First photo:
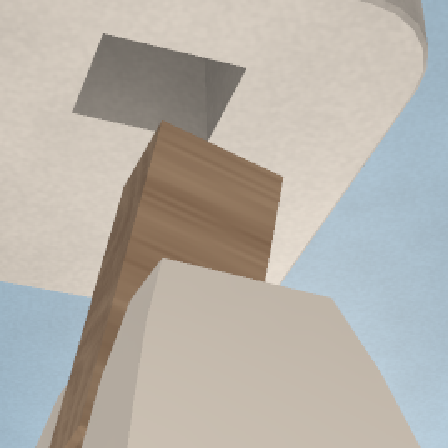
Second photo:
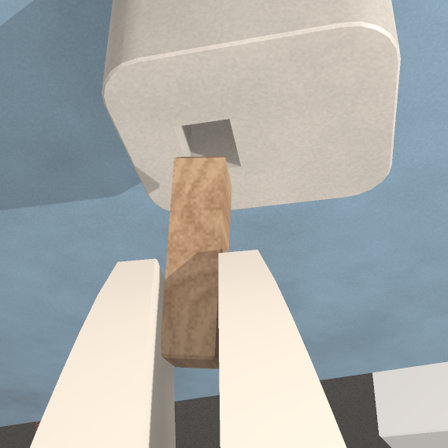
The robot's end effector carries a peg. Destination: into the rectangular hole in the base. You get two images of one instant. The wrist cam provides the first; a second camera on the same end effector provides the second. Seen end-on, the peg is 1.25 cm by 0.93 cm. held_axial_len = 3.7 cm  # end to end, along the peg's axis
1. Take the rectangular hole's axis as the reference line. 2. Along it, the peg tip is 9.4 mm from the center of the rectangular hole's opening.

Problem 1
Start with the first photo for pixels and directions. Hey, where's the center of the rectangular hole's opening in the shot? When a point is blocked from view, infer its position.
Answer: (157, 90)

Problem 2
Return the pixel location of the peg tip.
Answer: (203, 177)

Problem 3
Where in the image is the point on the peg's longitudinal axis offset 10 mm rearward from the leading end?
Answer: (186, 251)

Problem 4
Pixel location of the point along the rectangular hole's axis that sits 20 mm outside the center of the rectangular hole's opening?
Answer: (159, 258)

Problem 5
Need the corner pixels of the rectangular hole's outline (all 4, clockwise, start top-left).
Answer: (103, 33), (247, 67), (207, 142), (71, 112)

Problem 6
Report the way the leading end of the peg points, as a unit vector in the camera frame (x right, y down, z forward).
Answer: [0.17, -0.77, 0.61]

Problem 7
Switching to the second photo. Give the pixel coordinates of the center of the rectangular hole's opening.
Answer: (208, 147)

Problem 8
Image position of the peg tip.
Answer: (204, 170)

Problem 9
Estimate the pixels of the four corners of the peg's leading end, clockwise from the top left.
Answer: (177, 156), (222, 156), (229, 182), (187, 183)

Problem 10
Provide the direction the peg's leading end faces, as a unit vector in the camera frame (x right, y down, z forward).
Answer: [0.06, -0.97, 0.22]

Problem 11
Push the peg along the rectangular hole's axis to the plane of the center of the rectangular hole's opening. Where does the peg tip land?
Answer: (205, 131)

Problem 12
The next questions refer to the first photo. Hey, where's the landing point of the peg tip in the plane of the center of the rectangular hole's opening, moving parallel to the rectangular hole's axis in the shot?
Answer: (200, 102)

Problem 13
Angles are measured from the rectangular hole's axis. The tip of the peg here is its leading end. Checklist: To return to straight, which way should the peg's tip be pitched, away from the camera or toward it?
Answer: The tip should be pitched 9.1° toward the camera.

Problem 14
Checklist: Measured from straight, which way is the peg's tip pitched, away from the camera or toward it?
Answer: The tip is pitched 9.1° away from the camera.

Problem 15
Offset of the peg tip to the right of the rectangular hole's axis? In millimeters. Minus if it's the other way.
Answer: 4

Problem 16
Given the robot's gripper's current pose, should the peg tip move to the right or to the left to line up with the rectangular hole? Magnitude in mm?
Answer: left, 4 mm

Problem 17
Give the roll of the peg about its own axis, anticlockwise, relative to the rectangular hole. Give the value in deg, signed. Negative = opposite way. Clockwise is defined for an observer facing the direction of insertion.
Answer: -4.5

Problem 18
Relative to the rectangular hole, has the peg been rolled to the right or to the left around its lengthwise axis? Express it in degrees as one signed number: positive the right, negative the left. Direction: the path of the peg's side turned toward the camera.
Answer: 4.5

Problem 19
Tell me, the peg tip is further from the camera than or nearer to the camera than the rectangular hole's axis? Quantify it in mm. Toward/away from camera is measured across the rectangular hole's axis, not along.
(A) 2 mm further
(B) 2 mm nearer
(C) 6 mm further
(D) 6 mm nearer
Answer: A

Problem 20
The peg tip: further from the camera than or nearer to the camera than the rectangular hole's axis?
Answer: further
